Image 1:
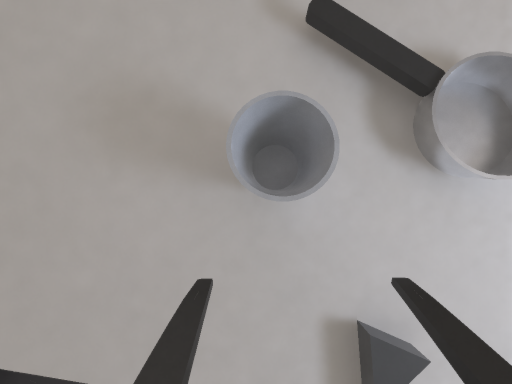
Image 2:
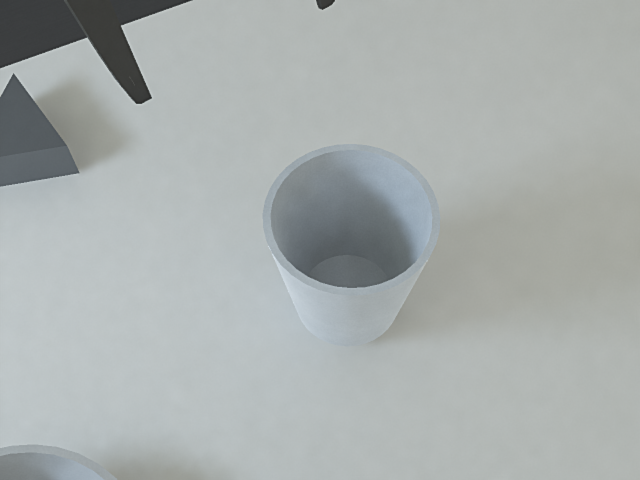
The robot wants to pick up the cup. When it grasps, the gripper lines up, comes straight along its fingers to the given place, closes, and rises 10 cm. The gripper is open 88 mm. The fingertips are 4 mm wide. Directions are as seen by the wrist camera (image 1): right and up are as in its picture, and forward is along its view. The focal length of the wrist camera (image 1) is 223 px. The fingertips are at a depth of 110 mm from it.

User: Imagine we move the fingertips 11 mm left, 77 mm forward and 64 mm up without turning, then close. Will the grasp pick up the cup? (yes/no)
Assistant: yes

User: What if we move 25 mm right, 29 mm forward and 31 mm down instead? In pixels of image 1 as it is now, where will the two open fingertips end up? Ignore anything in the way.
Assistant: (261, 311) and (403, 311)

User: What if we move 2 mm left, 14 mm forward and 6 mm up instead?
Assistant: (213, 260) and (371, 259)
